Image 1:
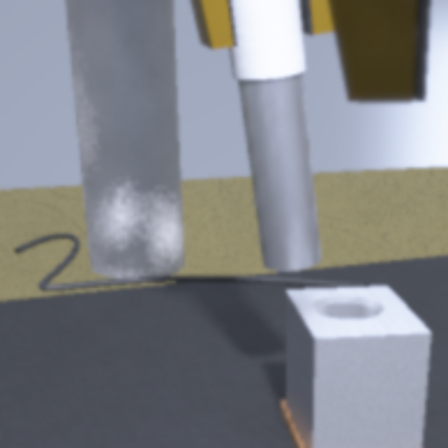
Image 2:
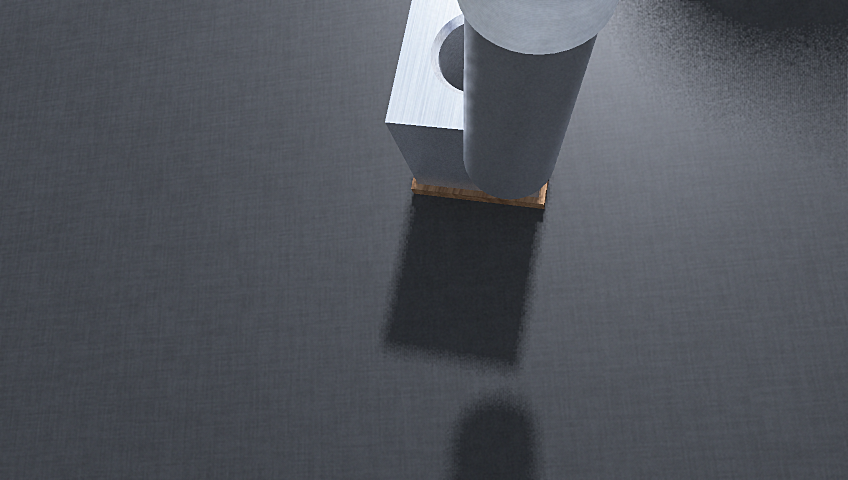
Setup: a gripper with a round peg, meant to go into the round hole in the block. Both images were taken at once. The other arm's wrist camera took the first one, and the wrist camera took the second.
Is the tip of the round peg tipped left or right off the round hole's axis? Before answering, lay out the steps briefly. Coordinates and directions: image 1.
Tip at (292, 261)
50 mm back along its center line: (276, 132)
If it were straight, that would be at (293, 130)
The difference has a component of 16.6 px left
At about 2.65 px/mm, that's 16.6 / 2.65 = 6.3 mm
Its rear end leans asin(6.3 / 50) = 7° that way, so its tip points right
Final answer: right

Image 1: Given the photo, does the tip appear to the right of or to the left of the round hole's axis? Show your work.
Tip at (292, 261), round hole at (347, 307)
Gap along the axis ≈ 8.8 mm
Pushed straight in, it lands at (292, 282)
Its miss has a component of 56.0 px left
Scale that way ≈ 2.54 px/mm
Offset = 56.0 / 2.54 = 22.0 mm
Final answer: left

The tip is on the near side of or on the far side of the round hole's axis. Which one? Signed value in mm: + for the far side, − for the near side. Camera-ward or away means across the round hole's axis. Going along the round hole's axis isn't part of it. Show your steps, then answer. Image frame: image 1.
Image 1: tip at (292, 261), round hole at (347, 307)
Image 2: tip at (509, 156), round hole at (478, 52)
Let g be the gap along the axis, d the offset away from image 1's camera, and s the offset to the right in image 1
s ≈ -22.1 mm
In image 1 it looks 17.5 mm out along the axis: 0.95 g + 0.31 d + 0.01 s = 17.5
In image 2 it looks -27.1 mm out along the axis: 0.53 g - 0.71 d + 0.46 s = -27.1
Solving: g = 8.7 mm, d = 30.4 mm
Final answer: 30.4

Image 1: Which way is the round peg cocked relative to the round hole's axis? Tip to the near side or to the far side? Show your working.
If it were straight, the round peg would be seen about 75° from end-on
It's seen about 72° from end-on
Its rear end leans 75 - 72 = 3° to the near side, so its tip points to the far side
Final answer: far side
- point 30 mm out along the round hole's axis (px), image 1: (350, 228)
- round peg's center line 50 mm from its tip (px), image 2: (526, 51)
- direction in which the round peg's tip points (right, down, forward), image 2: [0.05, 0.29, 0.96]
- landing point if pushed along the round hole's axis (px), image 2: (511, 169)

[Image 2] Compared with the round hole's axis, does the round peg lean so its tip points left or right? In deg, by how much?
left, 8°

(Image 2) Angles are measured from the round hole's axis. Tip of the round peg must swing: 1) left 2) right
2
